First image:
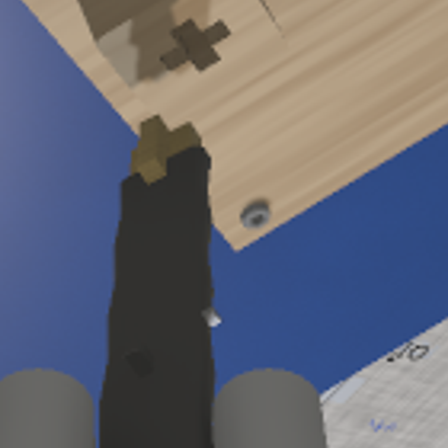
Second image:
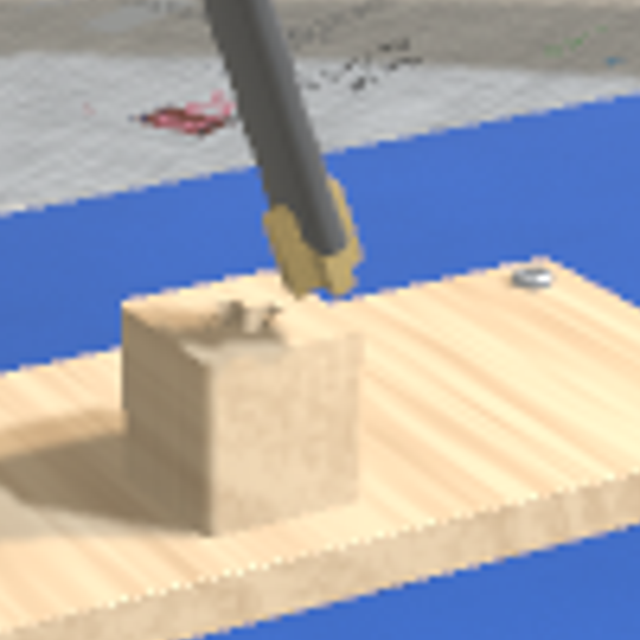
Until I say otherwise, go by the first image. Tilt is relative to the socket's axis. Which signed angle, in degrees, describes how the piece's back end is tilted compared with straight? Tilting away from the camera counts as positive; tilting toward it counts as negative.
-21°
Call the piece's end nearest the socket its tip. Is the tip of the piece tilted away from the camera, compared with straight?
Yes
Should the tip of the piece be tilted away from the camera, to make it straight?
No
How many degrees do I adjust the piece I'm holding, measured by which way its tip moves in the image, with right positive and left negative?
-13°
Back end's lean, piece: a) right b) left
b
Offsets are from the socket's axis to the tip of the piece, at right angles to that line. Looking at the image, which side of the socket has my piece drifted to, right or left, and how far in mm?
Left, 7.1 mm
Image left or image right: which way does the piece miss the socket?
Image left
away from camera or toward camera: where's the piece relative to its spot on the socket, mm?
away from camera, 5.1 mm
